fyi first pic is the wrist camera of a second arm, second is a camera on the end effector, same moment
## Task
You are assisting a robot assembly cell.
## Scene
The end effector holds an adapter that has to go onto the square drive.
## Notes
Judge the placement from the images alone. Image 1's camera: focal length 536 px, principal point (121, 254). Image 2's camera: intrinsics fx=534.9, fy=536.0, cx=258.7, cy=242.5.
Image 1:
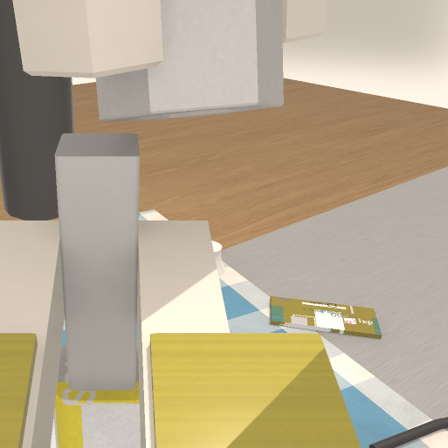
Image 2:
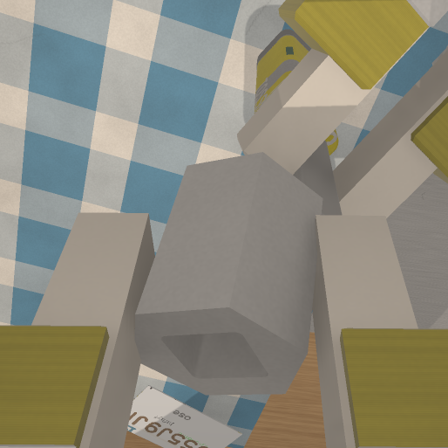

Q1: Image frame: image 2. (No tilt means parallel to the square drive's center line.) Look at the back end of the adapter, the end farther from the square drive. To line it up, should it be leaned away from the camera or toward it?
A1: Toward it
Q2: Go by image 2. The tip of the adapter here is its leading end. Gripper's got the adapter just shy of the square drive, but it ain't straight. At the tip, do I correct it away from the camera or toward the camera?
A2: Away
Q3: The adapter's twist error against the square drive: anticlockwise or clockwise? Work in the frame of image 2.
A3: The twist error is clockwise.
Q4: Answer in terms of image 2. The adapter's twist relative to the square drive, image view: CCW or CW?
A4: CW
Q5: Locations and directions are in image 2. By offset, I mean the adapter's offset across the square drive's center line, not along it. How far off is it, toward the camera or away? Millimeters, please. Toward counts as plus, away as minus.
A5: +9.8 mm
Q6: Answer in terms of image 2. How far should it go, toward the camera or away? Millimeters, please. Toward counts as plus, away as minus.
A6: -9.8 mm
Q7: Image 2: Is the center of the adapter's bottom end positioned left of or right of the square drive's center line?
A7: left
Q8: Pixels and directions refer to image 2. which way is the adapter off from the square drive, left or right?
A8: left
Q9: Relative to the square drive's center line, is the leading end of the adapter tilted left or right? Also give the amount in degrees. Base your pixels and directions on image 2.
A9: right, 8°
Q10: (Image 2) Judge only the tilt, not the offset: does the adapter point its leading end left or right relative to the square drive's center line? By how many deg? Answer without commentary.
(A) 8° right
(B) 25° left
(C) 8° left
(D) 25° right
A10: A
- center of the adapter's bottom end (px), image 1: (191, 113)
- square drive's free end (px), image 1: (98, 144)
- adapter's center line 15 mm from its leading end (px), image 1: (186, 11)
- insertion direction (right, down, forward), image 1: [0.00, 0.88, 0.47]
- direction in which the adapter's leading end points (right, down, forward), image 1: [0.08, 0.97, 0.21]
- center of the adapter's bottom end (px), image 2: (248, 207)
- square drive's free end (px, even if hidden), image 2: (304, 236)
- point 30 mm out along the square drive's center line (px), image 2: (314, 340)
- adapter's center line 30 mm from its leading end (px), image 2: (217, 347)
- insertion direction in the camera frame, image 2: [0.02, -0.57, 0.82]
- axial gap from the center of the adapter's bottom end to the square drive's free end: 4.6 mm
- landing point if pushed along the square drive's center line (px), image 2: (249, 195)
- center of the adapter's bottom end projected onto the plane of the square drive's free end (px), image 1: (189, 142)
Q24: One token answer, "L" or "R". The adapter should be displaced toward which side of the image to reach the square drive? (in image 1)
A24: L
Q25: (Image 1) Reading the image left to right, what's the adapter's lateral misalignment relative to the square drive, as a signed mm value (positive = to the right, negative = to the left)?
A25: +14.5 mm
